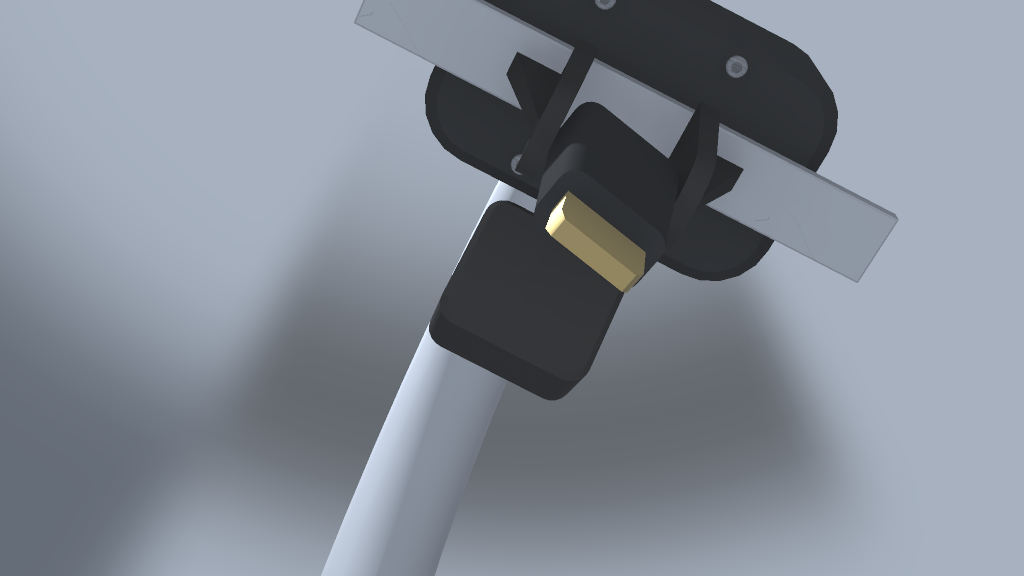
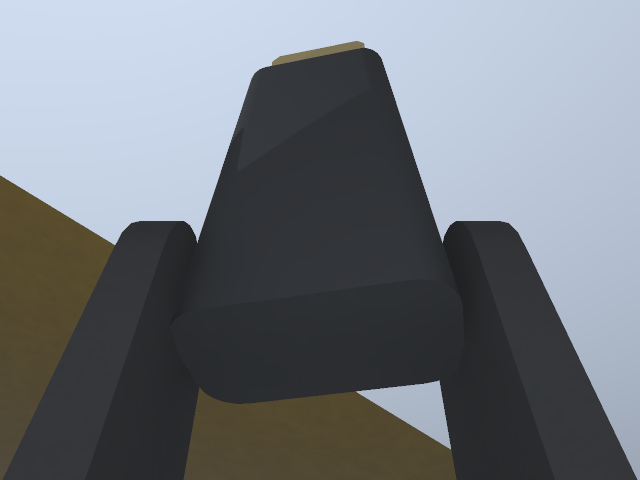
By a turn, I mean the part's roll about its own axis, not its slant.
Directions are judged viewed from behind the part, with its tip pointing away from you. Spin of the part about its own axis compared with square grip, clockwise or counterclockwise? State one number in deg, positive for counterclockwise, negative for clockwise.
12

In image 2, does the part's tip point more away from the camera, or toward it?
Away

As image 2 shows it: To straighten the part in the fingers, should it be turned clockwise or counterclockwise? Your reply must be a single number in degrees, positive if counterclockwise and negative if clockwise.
-12

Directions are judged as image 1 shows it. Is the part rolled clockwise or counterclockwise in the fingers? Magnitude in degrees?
12 degrees clockwise

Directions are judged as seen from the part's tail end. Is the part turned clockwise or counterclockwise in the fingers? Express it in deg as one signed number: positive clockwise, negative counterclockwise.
-12
